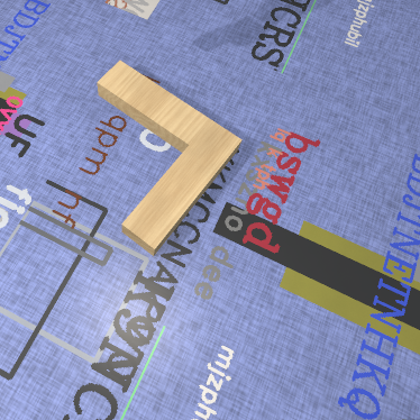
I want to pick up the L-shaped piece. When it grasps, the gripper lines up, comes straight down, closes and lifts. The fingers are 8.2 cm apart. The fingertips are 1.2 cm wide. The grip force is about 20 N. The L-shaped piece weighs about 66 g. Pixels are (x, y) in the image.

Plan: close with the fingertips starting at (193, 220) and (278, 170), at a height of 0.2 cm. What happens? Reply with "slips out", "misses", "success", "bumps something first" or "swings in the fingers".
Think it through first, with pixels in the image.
Way in: a finger hits the L-shaped piece at (186, 209).
Answer: bumps something first
